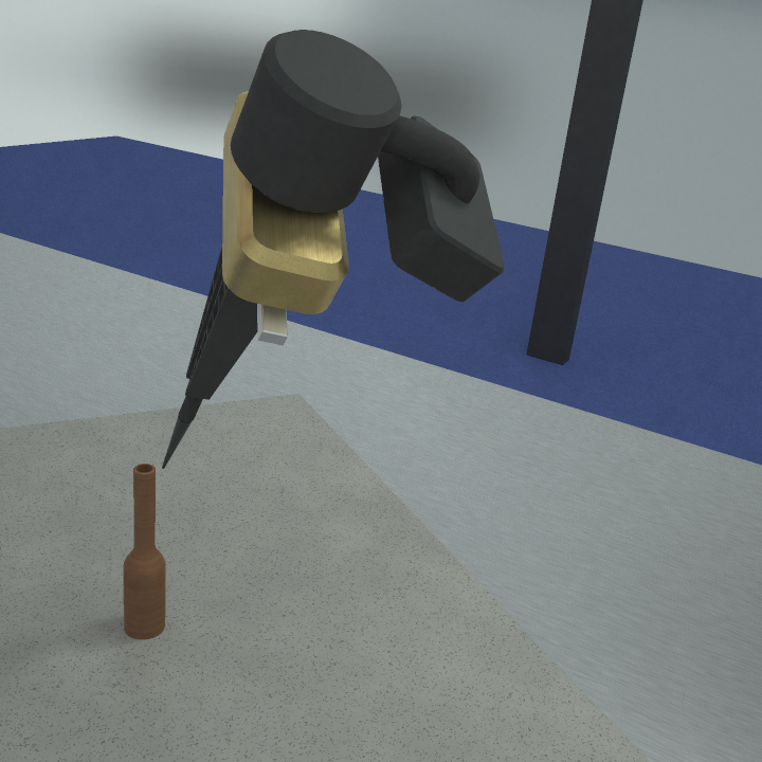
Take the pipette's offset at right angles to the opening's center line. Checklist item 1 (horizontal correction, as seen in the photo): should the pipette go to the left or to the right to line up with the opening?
Left
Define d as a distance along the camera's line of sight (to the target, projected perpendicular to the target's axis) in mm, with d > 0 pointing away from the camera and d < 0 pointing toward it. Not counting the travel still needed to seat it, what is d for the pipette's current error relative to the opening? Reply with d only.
-5.0
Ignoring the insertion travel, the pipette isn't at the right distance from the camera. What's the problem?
It's too close to the camera.
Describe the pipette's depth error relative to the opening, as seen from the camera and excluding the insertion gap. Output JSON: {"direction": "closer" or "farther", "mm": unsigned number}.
{"direction": "closer", "mm": 5.0}
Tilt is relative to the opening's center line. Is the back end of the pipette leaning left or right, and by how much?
Right, 12.5°
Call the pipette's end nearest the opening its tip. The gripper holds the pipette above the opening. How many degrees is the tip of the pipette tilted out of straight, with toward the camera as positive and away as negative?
-28.4°
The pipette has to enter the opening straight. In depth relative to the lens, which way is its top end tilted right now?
Toward the lens
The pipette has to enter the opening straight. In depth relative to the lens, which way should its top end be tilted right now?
Away from the lens
